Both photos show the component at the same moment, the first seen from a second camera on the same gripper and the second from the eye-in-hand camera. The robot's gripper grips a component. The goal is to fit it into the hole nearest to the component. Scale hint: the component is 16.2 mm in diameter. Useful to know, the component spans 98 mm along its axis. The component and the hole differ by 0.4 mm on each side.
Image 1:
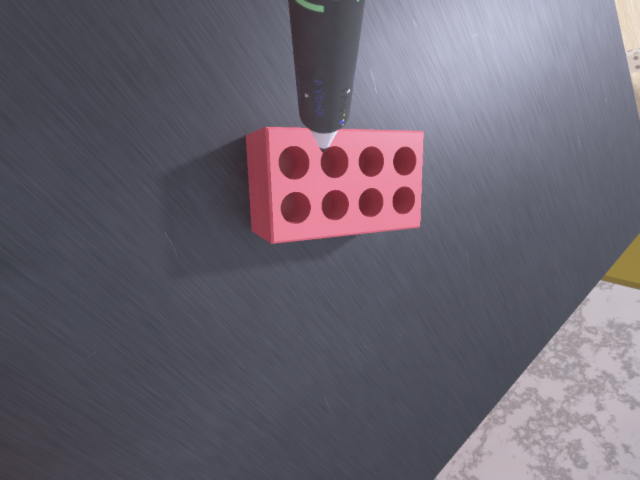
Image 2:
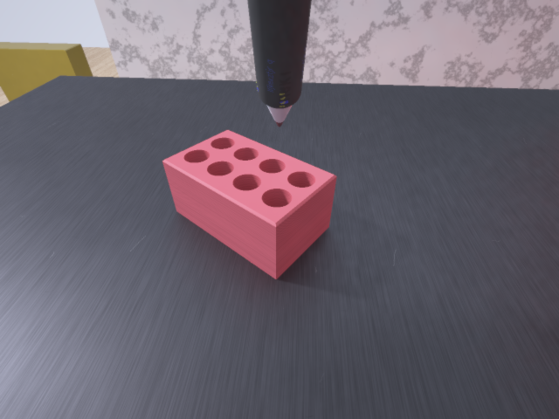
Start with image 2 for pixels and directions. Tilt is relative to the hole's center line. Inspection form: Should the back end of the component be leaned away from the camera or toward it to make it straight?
The back end should be leaned 35° away from the camera.
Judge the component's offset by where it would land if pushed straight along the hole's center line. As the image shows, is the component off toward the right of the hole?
Yes
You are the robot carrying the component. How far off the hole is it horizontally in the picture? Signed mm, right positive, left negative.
+1 mm
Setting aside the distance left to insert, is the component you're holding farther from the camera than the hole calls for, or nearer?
Nearer
